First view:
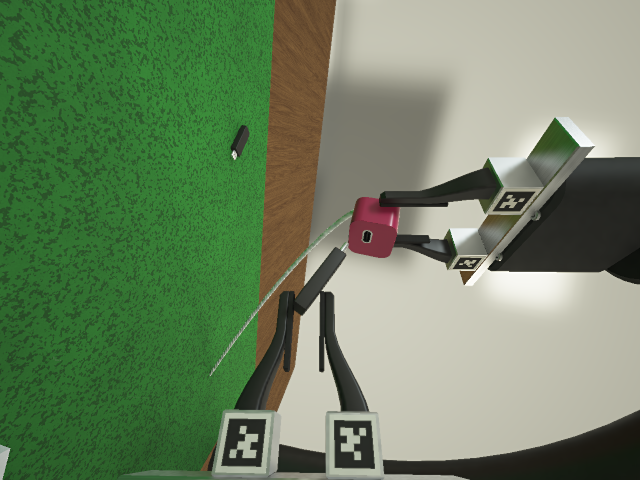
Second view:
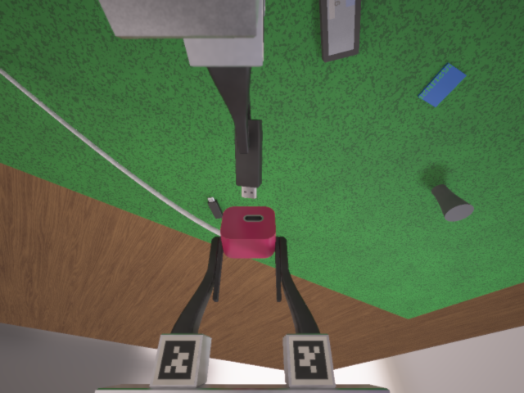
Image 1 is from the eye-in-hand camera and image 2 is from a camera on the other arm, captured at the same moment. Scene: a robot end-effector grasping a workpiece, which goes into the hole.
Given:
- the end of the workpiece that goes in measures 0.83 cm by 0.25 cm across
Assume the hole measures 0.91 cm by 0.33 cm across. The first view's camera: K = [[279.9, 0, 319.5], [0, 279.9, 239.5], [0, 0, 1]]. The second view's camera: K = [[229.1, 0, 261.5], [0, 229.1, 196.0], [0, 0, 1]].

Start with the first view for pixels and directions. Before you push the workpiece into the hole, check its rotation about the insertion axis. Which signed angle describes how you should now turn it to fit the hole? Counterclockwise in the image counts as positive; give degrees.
+14.4°
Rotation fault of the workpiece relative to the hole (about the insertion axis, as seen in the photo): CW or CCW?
CW
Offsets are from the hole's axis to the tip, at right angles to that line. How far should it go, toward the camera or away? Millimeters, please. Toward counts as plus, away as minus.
+3.0 mm
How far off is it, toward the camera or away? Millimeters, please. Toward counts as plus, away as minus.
-3.0 mm
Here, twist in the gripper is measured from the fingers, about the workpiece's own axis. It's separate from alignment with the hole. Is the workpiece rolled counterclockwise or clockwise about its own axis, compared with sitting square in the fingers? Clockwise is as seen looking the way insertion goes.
clockwise
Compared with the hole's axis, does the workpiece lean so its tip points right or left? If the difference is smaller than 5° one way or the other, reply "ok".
right
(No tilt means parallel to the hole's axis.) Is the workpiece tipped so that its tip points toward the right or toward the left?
Its tip points toward the right.
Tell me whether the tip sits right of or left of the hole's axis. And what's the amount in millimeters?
left, 9.3 mm
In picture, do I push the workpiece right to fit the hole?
Yes
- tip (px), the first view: (345, 246)
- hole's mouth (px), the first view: (366, 236)
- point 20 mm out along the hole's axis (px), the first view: (359, 270)
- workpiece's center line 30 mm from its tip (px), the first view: (311, 291)
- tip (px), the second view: (249, 197)
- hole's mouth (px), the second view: (253, 218)
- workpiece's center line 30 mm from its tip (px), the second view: (248, 140)
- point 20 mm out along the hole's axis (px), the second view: (252, 188)
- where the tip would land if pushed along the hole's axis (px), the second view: (249, 205)
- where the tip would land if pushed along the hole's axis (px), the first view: (348, 236)
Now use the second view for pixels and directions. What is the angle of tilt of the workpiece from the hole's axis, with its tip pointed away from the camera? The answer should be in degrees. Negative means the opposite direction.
-18.9
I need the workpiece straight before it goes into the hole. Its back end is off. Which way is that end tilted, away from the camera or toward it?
Away from the camera.
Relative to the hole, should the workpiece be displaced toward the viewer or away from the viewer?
Toward the viewer
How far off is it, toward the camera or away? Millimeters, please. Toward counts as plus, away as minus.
-9.6 mm
